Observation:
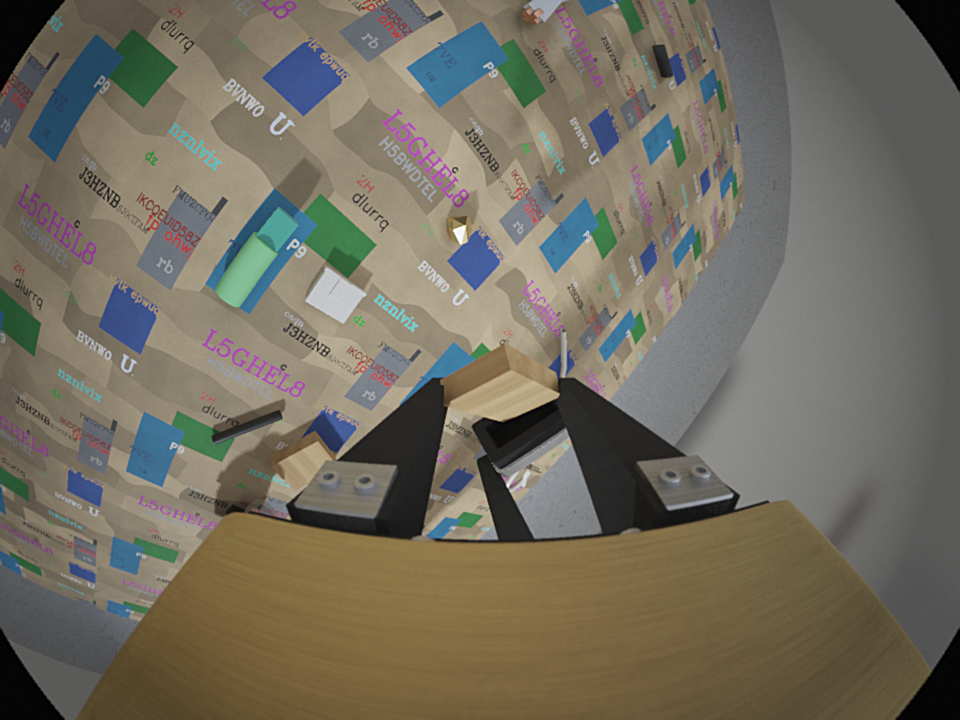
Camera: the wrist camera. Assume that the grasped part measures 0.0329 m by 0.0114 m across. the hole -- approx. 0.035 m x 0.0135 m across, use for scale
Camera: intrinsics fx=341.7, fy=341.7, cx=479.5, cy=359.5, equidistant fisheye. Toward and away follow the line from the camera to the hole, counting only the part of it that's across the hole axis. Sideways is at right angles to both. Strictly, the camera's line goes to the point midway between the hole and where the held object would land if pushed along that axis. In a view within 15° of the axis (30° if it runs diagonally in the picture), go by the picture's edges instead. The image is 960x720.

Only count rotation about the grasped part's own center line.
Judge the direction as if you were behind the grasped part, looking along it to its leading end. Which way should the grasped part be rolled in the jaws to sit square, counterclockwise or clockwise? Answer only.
Clockwise

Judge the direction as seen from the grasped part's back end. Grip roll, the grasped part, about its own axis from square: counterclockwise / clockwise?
Counterclockwise
